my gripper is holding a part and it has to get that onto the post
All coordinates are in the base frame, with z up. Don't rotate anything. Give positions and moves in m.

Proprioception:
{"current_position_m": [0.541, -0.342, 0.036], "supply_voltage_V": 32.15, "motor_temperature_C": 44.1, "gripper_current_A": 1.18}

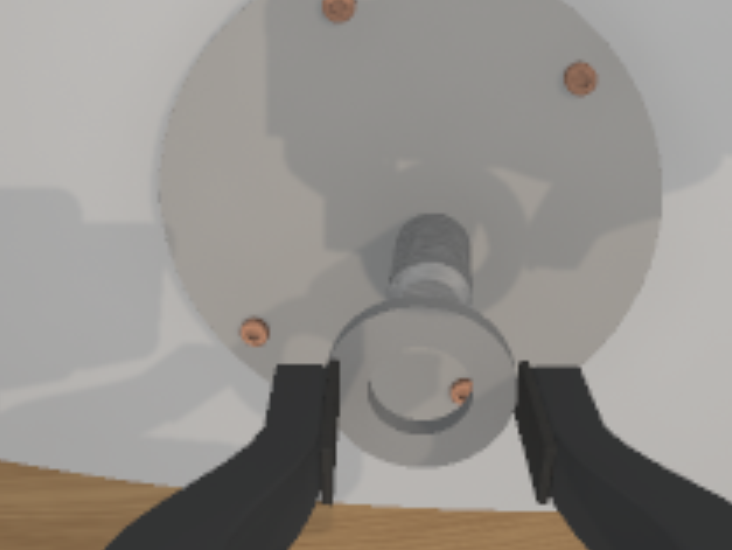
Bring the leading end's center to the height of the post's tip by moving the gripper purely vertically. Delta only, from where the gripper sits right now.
[0.000, 0.000, -0.002]
